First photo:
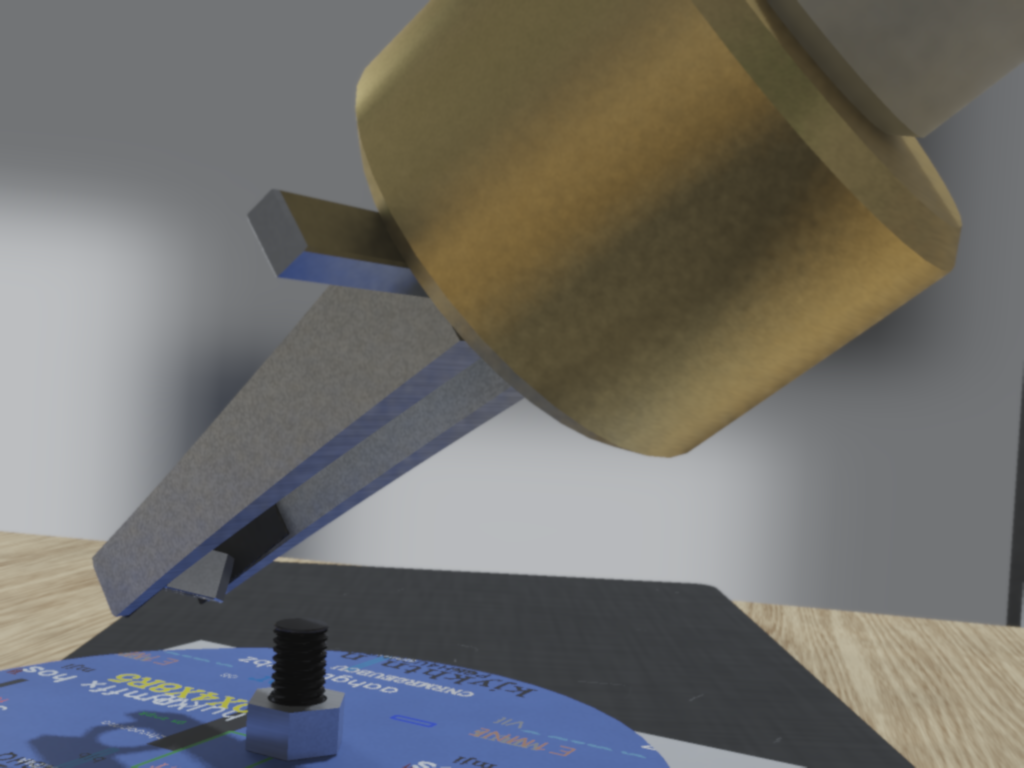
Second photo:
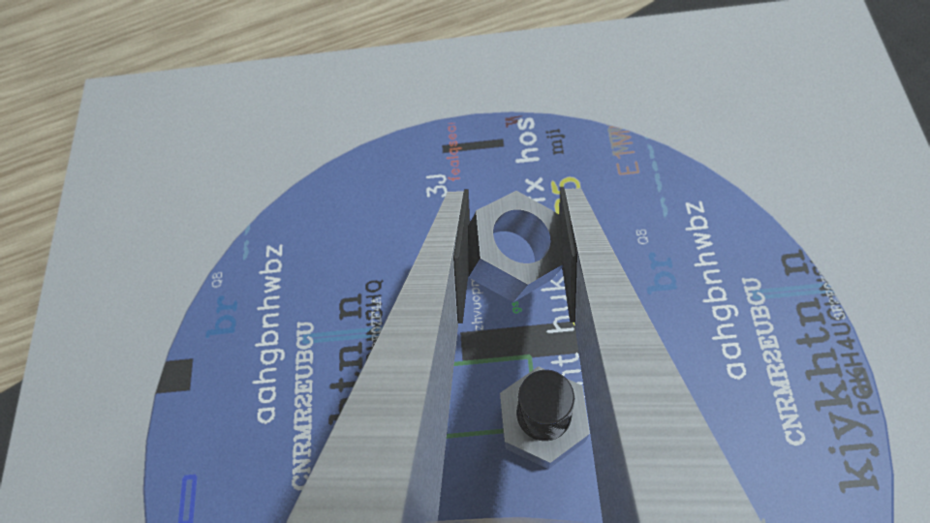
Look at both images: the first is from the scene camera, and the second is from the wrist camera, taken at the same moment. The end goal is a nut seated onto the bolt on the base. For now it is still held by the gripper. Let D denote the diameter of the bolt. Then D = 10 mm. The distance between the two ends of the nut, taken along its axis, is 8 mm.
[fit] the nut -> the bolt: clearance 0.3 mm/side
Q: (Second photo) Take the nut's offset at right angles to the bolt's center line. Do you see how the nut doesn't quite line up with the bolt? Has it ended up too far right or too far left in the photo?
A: It's ended up too far left.
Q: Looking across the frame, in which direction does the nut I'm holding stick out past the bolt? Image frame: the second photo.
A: To the left.
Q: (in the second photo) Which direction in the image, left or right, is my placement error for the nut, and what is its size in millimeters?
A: Left, 7.5 mm
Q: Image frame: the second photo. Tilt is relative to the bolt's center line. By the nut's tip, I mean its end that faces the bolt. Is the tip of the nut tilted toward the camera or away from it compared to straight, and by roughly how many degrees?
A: Toward the camera, 2°
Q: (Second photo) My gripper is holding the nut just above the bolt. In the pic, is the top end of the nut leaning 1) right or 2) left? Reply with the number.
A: 1
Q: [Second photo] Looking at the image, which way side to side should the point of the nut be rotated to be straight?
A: Right
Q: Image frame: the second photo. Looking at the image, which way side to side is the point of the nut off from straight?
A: Left
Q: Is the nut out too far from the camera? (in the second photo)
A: Yes
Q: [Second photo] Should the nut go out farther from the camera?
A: No
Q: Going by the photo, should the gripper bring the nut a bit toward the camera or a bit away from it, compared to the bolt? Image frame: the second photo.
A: A bit toward the camera, 25.3 mm.
